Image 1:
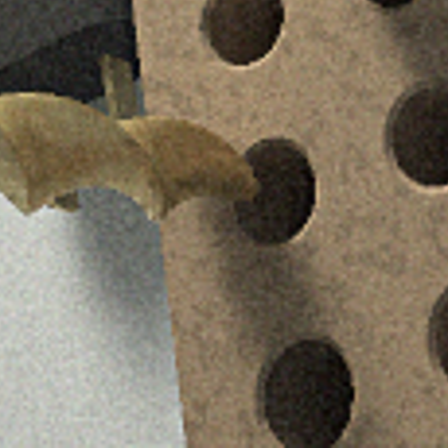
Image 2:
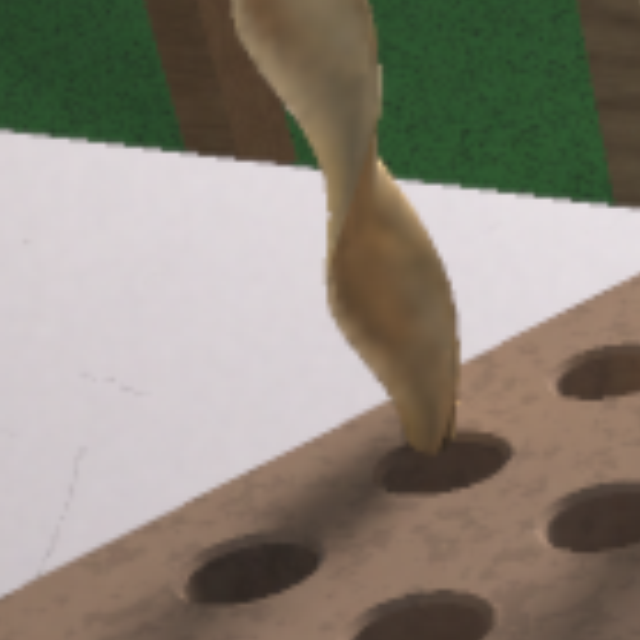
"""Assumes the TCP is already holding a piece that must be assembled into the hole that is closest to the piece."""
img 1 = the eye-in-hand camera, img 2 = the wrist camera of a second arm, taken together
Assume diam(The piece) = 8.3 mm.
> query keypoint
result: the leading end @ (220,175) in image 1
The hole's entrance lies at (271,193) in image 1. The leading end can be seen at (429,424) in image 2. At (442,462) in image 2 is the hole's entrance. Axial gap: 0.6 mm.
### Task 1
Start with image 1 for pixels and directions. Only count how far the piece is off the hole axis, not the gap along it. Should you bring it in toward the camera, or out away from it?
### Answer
In toward the camera
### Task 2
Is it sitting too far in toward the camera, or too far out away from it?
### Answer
Too far out away from it
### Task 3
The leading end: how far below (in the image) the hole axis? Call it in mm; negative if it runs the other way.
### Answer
0
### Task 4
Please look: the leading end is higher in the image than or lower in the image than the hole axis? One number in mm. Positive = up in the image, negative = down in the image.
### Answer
0
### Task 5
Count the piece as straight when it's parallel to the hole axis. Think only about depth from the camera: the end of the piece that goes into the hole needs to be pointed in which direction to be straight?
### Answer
Toward the camera
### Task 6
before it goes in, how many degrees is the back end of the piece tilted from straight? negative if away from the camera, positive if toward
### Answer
+7°
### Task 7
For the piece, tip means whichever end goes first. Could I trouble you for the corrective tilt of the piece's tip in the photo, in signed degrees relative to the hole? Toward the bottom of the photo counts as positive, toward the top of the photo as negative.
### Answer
+4°
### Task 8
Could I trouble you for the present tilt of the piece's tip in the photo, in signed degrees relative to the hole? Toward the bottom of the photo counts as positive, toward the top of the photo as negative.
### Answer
-4°
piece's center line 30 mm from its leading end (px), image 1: (56,156)
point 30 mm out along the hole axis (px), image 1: (87,140)
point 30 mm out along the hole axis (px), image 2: (340,41)
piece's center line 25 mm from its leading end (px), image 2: (330,104)
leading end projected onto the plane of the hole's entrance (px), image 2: (431,432)
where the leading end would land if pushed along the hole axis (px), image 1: (223,176)
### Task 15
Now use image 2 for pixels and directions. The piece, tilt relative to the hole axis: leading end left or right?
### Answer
right
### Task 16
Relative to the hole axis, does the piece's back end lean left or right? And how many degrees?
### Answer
left, 3°
